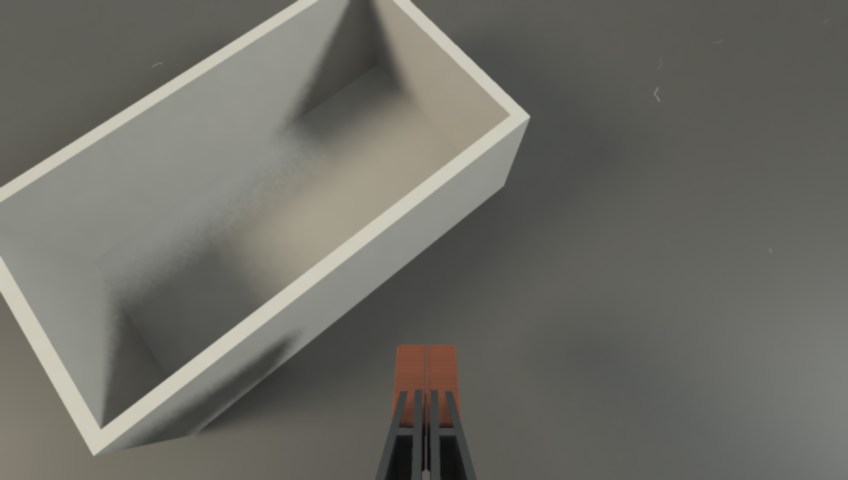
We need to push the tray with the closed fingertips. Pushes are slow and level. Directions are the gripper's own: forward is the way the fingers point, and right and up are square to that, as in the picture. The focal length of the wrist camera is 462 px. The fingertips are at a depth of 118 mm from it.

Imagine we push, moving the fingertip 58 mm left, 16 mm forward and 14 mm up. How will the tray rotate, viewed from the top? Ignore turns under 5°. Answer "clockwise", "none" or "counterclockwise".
clockwise
